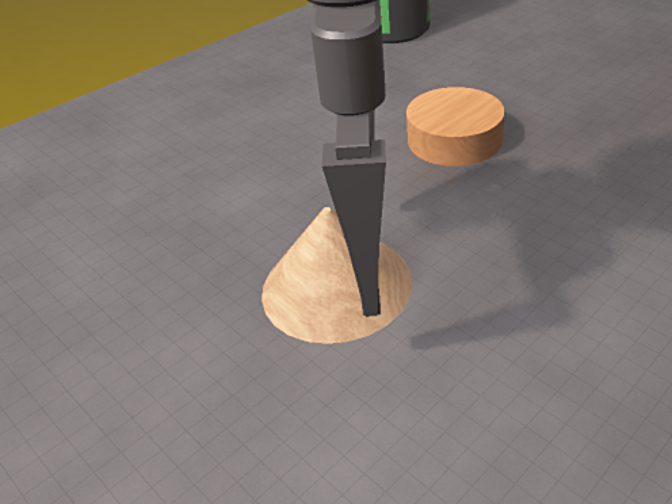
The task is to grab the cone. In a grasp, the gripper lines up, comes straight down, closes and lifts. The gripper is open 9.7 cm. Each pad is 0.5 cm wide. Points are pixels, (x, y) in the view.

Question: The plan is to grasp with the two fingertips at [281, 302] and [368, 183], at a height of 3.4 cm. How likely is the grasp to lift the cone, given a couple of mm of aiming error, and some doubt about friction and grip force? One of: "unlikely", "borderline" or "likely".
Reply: borderline
